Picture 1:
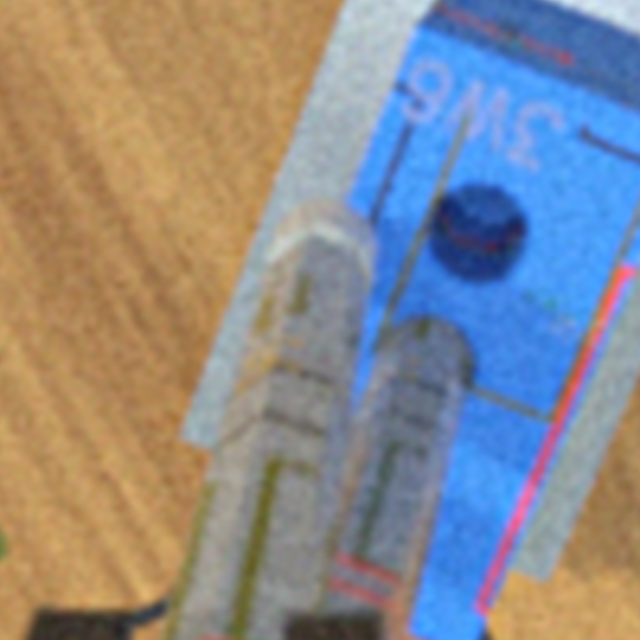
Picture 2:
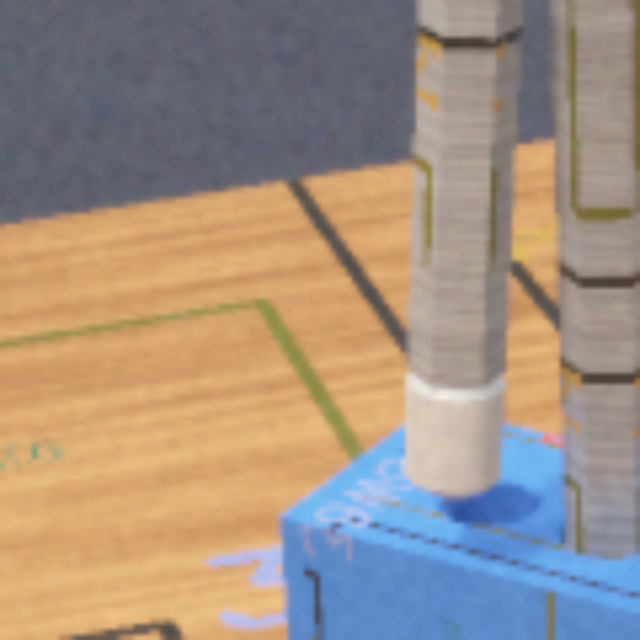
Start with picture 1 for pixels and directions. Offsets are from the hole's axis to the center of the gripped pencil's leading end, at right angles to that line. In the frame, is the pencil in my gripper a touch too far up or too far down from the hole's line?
up
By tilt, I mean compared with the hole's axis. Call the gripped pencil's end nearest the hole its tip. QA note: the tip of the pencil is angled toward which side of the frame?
Left
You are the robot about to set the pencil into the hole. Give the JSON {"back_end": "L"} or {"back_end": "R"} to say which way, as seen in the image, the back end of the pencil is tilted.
{"back_end": "R"}
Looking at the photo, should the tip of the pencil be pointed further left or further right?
It should be pointed further right.
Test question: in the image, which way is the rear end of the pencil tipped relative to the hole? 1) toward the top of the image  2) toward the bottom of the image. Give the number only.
2
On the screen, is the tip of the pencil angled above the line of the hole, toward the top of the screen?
Yes
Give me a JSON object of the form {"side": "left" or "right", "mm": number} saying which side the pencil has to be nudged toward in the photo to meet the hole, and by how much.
{"side": "right", "mm": 12}
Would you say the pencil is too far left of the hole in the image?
Yes
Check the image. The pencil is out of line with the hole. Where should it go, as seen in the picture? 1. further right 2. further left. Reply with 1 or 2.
1
